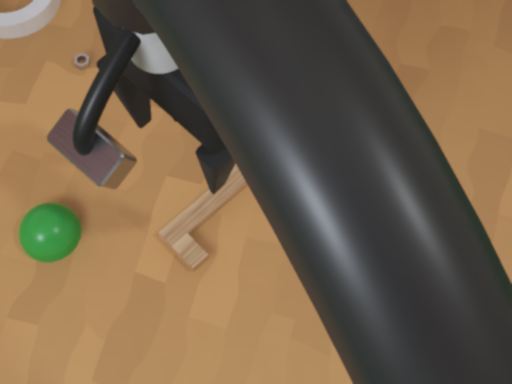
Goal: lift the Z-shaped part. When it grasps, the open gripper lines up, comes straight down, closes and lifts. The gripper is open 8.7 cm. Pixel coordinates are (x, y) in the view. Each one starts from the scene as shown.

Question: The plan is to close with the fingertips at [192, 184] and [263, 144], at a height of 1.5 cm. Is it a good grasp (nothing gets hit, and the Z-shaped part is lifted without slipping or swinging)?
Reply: No.

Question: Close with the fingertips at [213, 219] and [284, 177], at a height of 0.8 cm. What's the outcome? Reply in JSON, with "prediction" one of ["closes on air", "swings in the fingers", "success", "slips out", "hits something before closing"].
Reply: {"prediction": "hits something before closing"}

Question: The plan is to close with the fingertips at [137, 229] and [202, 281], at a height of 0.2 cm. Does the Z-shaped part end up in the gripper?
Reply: No

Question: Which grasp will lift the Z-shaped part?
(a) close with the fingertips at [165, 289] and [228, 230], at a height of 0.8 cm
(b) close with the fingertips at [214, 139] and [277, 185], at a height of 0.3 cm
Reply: (a)

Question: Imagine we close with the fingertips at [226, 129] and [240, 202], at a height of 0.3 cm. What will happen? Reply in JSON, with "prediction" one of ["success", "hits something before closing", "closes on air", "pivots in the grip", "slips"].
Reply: {"prediction": "slips"}

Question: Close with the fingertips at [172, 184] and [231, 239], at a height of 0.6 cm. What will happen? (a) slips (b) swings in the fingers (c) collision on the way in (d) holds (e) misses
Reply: d

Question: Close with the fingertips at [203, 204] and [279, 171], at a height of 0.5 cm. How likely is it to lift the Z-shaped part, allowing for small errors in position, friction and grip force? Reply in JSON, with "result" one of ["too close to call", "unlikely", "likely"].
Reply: {"result": "unlikely"}
